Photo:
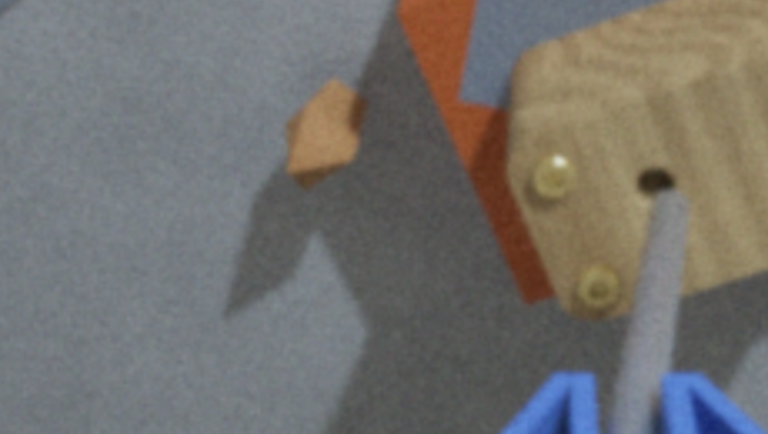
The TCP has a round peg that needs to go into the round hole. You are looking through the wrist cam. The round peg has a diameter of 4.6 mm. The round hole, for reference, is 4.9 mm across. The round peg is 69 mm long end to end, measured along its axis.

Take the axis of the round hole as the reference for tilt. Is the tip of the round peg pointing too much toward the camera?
No
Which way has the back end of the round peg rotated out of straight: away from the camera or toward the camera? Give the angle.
Toward the camera, 9°
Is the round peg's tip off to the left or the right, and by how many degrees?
The right, 6°
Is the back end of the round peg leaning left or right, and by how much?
Left, 6°
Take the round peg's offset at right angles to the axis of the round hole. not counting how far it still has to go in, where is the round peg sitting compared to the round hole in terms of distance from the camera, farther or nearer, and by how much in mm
nearer, 2 mm
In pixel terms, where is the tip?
[670, 208]
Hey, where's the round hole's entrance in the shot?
[655, 188]
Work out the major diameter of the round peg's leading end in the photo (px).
39 px
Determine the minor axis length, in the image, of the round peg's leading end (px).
37 px
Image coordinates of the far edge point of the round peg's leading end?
[672, 226]
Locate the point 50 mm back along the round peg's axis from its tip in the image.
[639, 395]
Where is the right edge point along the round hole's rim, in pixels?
[674, 184]
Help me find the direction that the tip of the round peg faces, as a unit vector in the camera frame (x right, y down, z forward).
[0.13, -0.40, 0.90]
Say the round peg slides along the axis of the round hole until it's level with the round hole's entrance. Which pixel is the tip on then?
[664, 174]
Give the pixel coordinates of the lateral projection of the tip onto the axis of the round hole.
[660, 222]
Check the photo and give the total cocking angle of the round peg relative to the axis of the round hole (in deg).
11 degrees
